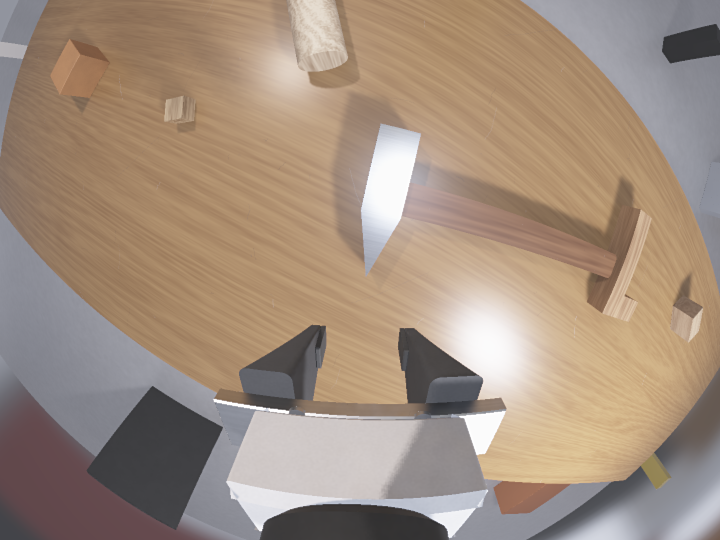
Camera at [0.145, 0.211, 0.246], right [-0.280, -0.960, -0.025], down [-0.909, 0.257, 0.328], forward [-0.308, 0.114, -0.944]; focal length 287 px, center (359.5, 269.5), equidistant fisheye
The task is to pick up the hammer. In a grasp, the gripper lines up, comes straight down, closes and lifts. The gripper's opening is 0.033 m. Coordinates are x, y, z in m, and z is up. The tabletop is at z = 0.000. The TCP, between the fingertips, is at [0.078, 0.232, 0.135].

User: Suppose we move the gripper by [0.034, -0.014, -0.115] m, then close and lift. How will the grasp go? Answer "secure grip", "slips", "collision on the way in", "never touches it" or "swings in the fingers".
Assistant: collision on the way in
